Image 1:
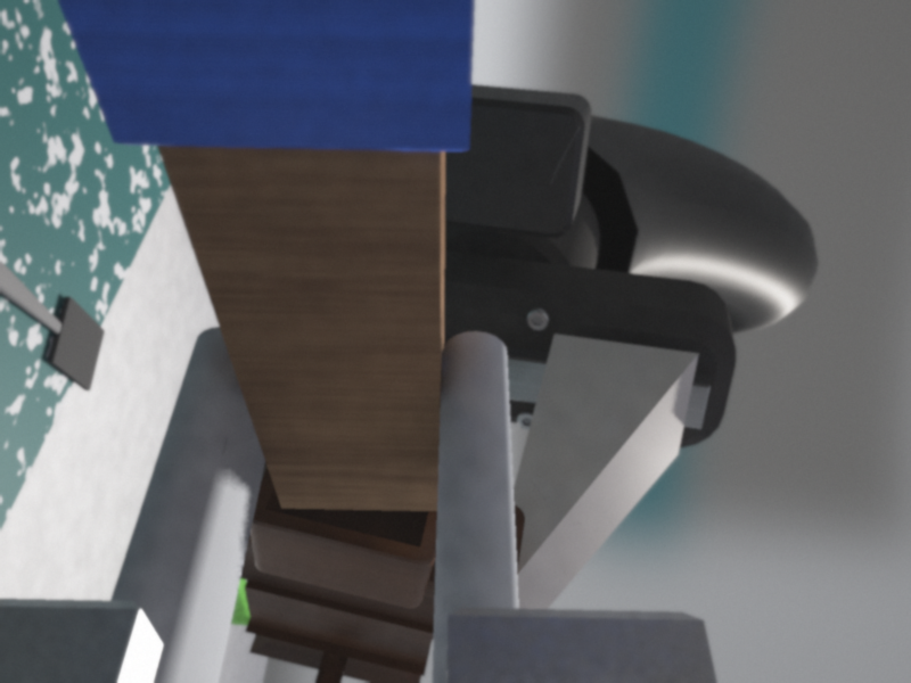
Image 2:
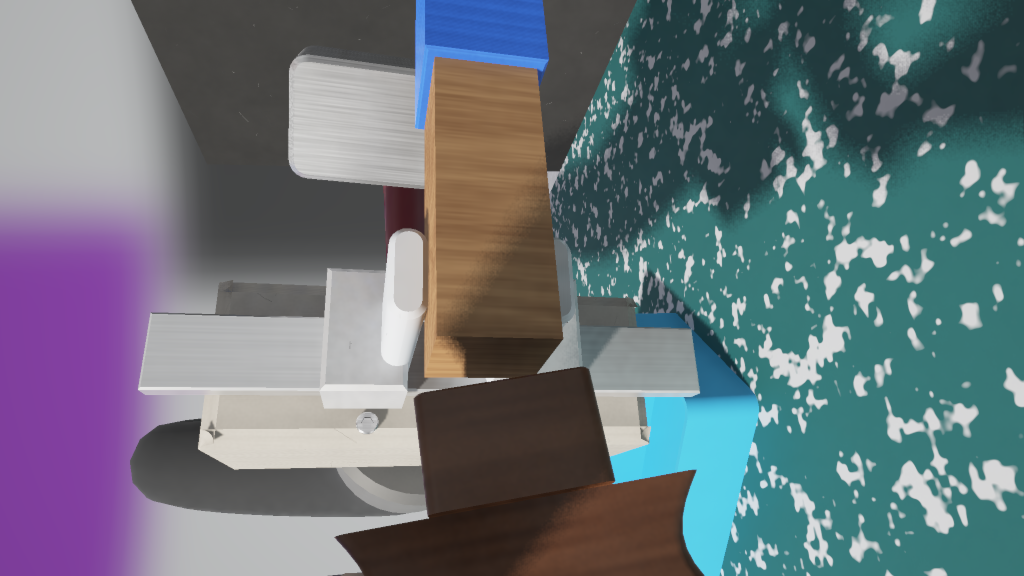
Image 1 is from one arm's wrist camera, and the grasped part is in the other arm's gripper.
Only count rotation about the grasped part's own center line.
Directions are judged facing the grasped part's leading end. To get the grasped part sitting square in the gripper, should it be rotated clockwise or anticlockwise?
Clockwise
